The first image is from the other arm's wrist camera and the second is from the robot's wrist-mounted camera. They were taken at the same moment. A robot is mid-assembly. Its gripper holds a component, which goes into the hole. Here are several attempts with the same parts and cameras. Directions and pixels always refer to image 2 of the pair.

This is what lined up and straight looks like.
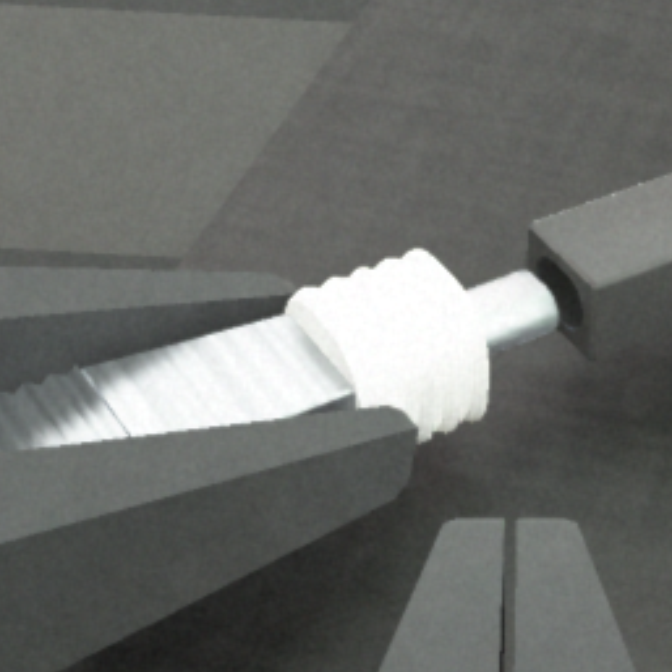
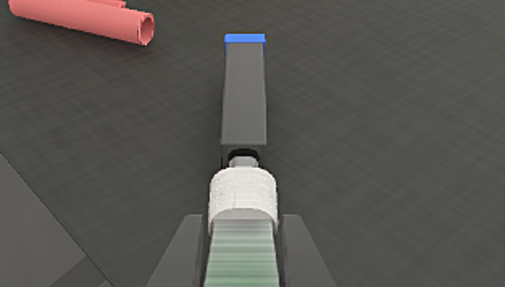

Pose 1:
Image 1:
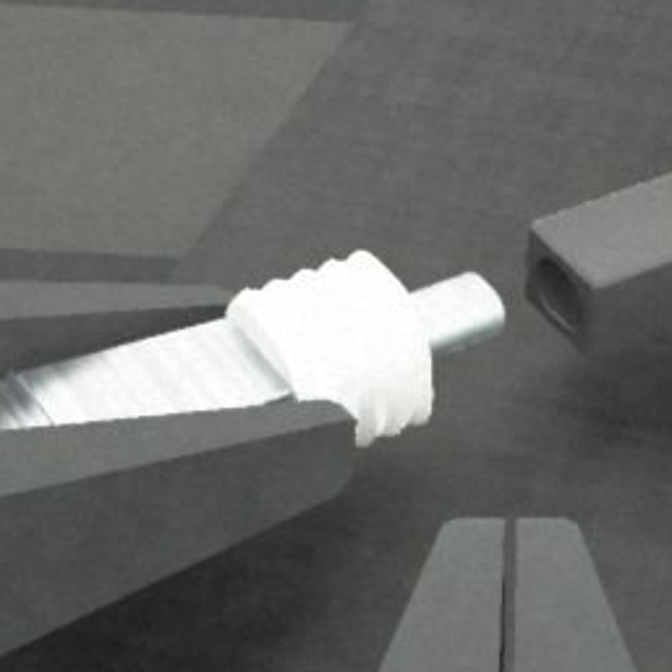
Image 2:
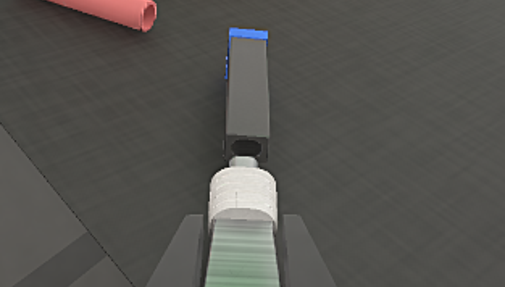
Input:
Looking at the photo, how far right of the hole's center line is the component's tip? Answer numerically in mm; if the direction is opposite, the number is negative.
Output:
-0.7
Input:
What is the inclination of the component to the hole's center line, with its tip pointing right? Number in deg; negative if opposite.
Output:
0
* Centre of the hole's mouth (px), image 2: [246, 148]

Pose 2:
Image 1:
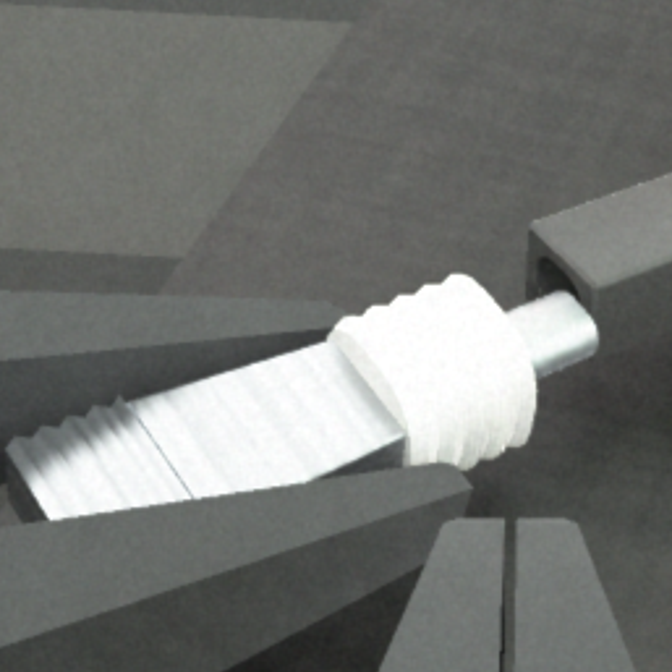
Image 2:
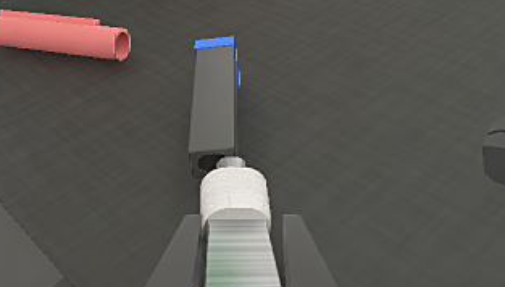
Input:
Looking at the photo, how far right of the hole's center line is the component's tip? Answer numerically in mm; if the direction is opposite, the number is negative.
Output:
4.4
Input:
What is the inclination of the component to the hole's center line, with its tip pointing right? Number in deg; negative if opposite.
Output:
-3
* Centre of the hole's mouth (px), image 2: [213, 163]

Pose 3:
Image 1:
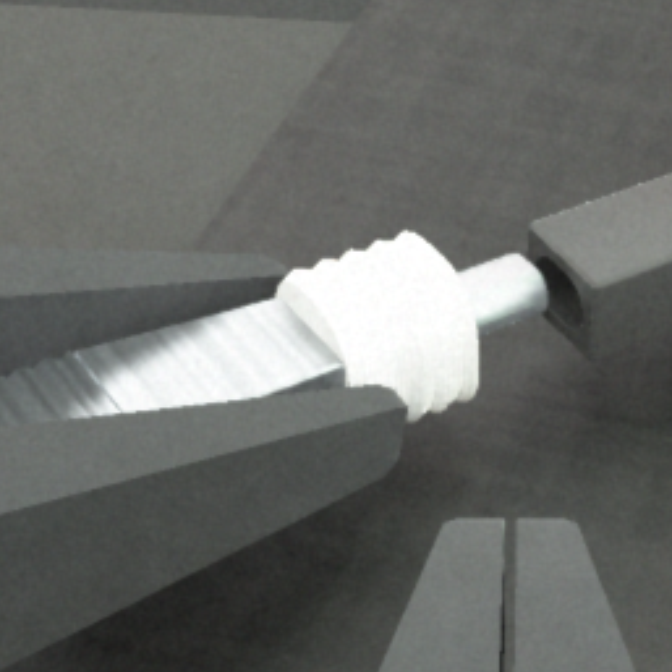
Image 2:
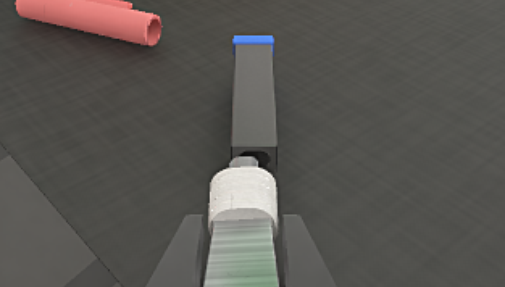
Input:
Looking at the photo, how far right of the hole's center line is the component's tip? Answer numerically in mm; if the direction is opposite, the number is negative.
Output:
-2.5
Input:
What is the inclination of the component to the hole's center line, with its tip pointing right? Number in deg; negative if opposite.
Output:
0
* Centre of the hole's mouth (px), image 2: [254, 160]
